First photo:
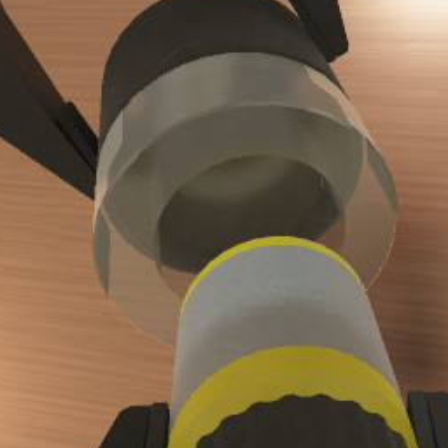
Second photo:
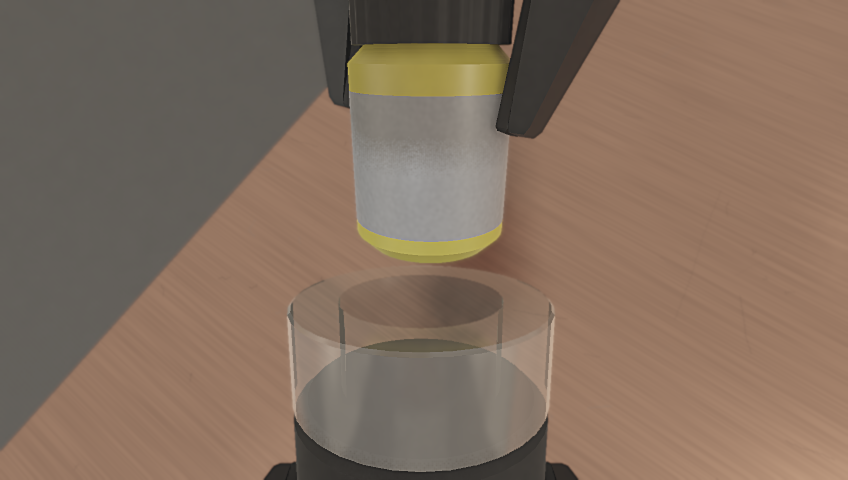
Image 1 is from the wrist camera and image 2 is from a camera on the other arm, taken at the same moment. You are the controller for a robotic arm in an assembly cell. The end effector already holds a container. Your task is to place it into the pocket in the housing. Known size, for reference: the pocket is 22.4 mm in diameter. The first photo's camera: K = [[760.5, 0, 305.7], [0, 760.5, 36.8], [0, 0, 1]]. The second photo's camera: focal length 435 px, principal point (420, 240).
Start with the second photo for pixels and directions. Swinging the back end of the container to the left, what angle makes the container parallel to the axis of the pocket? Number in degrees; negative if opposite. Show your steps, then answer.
Leading end at (429, 238)
20 mm back along its center line: (430, 93)
If it were straight, that would be at (429, 94)
The difference has a component of 0.3 px to the right
At about 7.58 px/mm, that's 0.3 / 7.58 = 0.0 mm
Its back end leans asin(0.0 / 20) = 0° that way
Answer: 0

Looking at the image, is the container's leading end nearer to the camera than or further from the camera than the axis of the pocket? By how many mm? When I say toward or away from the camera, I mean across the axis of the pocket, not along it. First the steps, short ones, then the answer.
The second photo: leading end at (429, 238), pocket at (420, 296)
The first photo: leading end at (274, 313), pocket at (252, 238)
Let g be the gap along the axis, d the offset away from the second photo's camera, and s the offset to the right in the second photo
s ≈ 1.2 mm
In the second photo it looks 8.4 mm out along the axis: 0.95 g + 0.32 d = 8.4
In the first photo it looks 8.3 mm out along the axis: 0.62 g + 0.74 d + 0.26 s = 8.3
Solving: g = 7.3 mm, d = 4.7 mm
Answer: further, 4.7 mm

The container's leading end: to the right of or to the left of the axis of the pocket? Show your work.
Leading end at (429, 238), pocket at (420, 296)
Gap along the axis ≈ 7.3 mm
Pushed straight in, it lands at (429, 286)
Its miss has a component of 8.1 px to the right
Scale that way ≈ 6.98 px/mm
Offset = 8.1 / 6.98 = 1.2 mm
Answer: right

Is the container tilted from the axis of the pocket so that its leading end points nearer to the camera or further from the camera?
further

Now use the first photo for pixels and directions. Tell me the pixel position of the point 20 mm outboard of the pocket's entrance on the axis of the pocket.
(284, 374)

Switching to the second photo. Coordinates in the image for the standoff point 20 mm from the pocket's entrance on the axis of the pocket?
(420, 148)

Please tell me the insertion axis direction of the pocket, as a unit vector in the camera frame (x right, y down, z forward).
[0.00, 0.98, 0.19]

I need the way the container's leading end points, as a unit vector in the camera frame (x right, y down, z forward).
[0.00, 0.92, 0.39]

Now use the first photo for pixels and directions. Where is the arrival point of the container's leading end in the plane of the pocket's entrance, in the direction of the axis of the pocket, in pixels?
(263, 269)
